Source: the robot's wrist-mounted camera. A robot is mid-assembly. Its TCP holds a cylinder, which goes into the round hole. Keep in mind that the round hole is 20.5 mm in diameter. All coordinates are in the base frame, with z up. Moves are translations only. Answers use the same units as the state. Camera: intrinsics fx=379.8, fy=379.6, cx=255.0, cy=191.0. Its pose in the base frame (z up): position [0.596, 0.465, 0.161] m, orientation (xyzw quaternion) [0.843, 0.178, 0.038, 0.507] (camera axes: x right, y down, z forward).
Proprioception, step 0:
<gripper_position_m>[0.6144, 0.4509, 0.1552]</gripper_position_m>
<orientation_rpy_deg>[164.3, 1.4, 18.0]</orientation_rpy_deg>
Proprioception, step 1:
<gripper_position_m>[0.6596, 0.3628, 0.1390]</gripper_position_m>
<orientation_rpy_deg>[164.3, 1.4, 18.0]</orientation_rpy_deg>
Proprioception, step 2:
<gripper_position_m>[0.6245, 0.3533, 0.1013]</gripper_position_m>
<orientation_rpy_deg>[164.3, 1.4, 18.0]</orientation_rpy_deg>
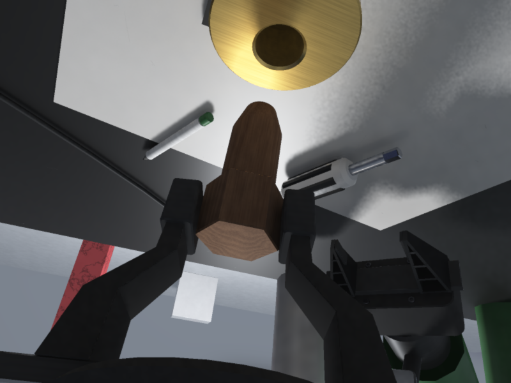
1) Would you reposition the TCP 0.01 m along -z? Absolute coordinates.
[0.6245, 0.3533, 0.0913]
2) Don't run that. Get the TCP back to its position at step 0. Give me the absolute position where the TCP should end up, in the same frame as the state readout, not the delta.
[0.6144, 0.4509, 0.1552]
